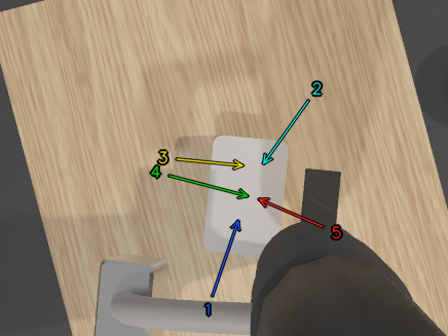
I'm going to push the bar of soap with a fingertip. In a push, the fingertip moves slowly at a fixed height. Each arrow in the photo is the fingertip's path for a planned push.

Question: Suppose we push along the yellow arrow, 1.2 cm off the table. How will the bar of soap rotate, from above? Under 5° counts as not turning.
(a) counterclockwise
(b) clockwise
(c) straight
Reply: b
